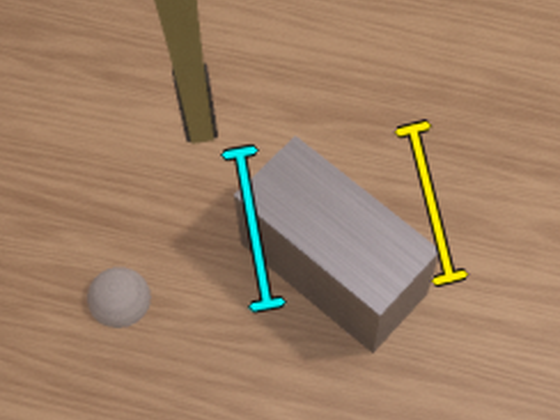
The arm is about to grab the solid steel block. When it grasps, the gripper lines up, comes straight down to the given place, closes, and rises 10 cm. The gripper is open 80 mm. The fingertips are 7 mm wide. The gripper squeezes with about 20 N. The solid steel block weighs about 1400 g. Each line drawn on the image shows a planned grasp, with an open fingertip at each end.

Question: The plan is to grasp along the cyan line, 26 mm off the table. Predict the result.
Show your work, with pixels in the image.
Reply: Open fingertips: (239, 152) and (267, 304)
Way in: clear.
The fingers overlap it by 27 mm from their tips.
They meet a corner or a slope.
That's too steep for friction to hold.
Answer: It slips out as the fingers close.
